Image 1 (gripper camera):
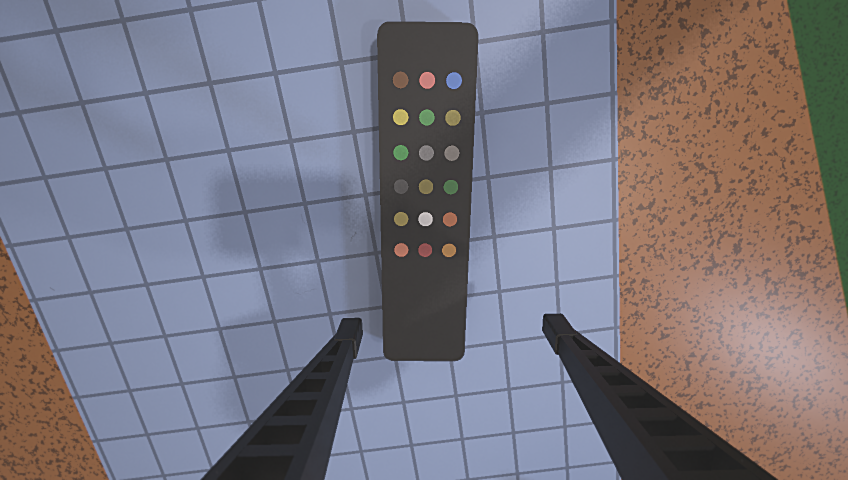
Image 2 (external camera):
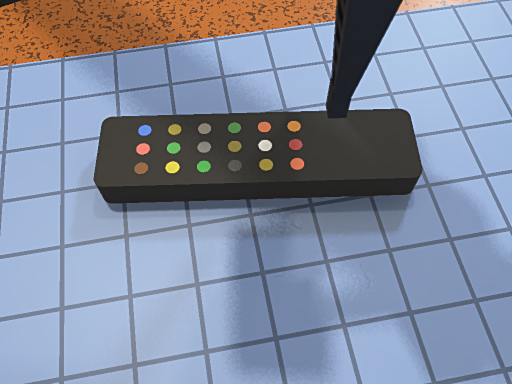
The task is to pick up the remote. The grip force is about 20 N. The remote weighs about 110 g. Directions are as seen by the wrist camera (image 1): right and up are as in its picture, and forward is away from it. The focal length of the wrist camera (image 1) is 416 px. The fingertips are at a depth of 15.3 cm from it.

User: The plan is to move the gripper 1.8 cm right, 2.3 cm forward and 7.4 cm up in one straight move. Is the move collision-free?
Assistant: Yes.

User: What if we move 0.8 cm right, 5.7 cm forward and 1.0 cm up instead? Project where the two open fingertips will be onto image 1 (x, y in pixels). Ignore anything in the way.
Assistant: (395, 283) and (526, 281)

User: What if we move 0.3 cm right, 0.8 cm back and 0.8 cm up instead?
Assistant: (367, 309) and (556, 305)

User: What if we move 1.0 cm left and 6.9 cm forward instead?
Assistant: (363, 299) and (487, 296)

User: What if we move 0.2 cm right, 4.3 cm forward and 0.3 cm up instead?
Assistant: (381, 300) and (521, 297)
